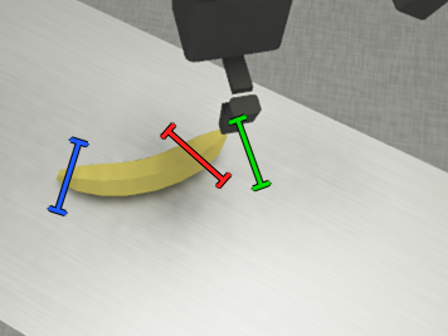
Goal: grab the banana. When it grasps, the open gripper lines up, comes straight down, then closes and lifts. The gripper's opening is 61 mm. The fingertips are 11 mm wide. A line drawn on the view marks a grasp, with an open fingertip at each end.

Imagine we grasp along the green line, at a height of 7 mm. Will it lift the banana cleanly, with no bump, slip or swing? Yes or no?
No
